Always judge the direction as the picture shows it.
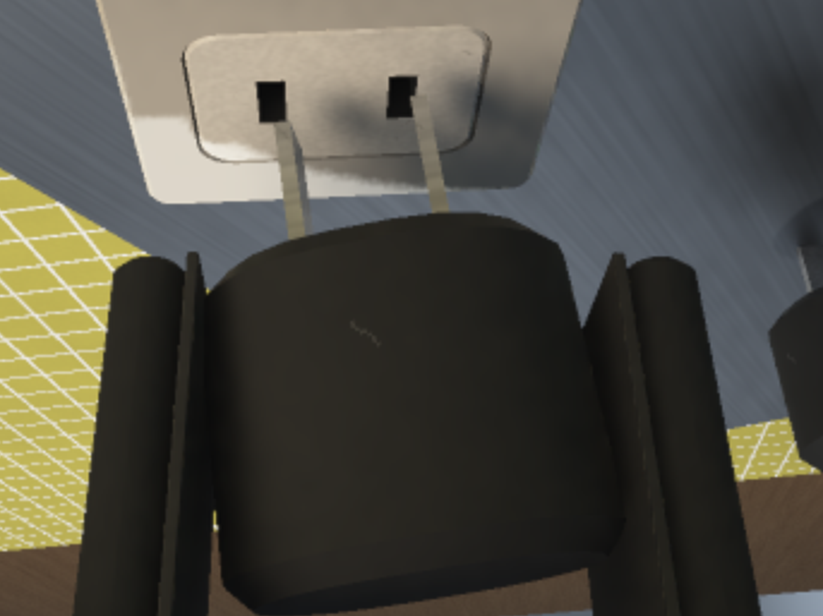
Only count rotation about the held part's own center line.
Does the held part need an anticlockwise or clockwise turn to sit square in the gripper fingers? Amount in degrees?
8.9 degrees clockwise
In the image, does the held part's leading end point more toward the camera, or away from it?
away
